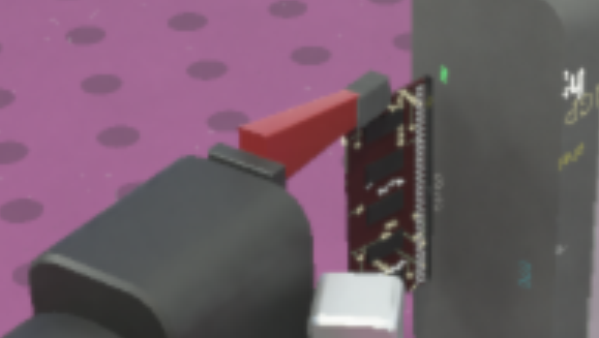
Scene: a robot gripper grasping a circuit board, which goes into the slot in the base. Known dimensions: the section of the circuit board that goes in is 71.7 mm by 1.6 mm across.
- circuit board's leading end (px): (423, 184)
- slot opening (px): (428, 183)
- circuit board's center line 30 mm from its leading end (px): (351, 220)
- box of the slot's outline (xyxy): [424, 73, 432, 284]
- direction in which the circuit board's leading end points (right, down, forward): [0.73, -0.47, 0.50]
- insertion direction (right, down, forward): [0.66, -0.51, 0.55]
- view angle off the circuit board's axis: 54°
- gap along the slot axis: 4 mm
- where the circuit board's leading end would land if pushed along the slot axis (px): (431, 179)
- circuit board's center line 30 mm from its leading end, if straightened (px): (358, 224)
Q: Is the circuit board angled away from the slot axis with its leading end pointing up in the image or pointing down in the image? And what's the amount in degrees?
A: down, 4°
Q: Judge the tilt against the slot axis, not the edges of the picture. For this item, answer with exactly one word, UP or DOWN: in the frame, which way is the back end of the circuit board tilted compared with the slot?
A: UP
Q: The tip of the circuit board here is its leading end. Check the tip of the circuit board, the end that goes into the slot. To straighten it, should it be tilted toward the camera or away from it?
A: Away from it
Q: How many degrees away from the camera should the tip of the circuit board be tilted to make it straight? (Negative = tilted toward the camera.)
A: 4°
